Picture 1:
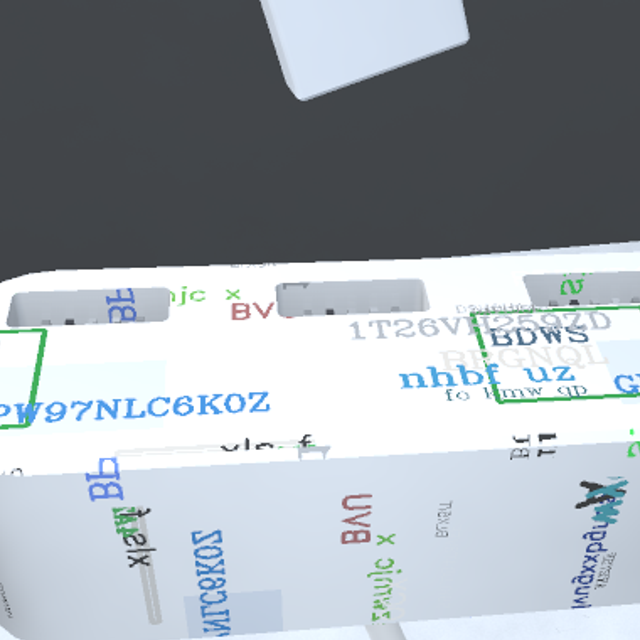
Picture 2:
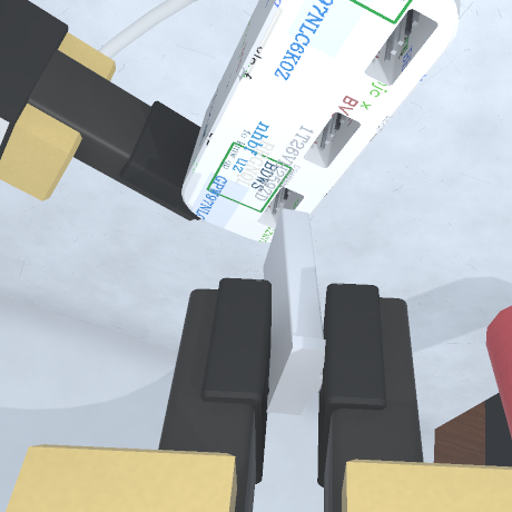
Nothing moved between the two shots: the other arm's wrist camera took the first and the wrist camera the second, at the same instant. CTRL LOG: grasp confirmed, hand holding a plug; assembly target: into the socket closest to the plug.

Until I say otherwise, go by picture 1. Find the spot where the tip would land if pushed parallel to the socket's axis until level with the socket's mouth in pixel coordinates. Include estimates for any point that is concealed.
(367, 326)
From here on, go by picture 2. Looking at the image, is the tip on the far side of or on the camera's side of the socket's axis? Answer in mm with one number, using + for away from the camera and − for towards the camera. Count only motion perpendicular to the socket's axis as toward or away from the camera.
-0.5
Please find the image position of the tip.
(285, 240)
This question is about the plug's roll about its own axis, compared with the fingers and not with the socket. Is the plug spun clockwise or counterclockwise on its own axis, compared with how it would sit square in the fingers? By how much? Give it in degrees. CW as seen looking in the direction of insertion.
Clockwise, 13 degrees
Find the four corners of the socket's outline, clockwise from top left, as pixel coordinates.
(336, 111), (362, 123), (326, 169), (302, 158)
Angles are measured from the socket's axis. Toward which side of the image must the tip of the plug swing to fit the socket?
Right
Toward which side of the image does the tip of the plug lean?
Left
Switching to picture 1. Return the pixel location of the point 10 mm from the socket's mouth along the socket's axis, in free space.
(355, 199)
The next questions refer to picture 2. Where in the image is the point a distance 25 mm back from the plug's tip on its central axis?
(295, 362)
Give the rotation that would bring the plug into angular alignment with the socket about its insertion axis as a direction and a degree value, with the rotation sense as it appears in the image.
clockwise 10 deg
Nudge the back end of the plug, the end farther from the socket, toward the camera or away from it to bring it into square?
Away from it
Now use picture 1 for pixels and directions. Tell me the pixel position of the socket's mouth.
(352, 297)
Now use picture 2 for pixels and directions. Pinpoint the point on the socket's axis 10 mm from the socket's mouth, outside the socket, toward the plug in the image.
(323, 184)
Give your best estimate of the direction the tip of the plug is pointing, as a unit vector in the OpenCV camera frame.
[-0.07, -0.75, 0.66]
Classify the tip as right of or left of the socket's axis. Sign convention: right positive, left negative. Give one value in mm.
-4.4
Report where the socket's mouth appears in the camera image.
(330, 141)
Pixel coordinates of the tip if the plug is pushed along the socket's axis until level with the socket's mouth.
(307, 134)
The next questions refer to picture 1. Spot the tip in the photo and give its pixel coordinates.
(377, 64)
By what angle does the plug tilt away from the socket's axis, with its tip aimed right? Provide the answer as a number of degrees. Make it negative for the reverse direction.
+17
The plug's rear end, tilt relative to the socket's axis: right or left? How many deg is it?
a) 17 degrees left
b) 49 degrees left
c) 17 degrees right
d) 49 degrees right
a
